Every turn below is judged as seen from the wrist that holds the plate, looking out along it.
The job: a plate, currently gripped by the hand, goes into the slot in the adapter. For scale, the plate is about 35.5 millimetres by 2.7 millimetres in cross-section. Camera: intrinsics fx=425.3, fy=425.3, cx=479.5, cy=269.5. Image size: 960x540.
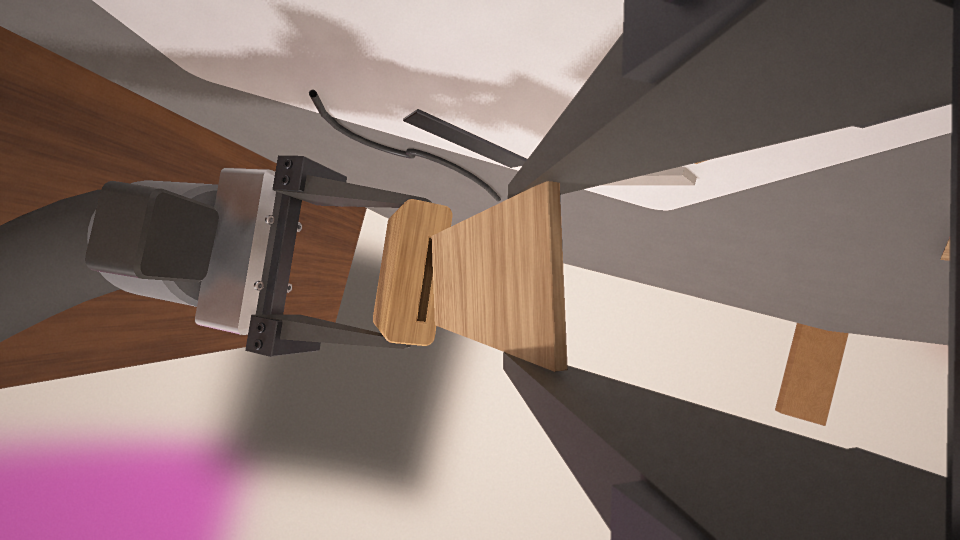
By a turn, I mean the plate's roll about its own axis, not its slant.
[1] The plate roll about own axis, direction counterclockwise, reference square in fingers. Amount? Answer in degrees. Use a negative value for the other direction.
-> 4
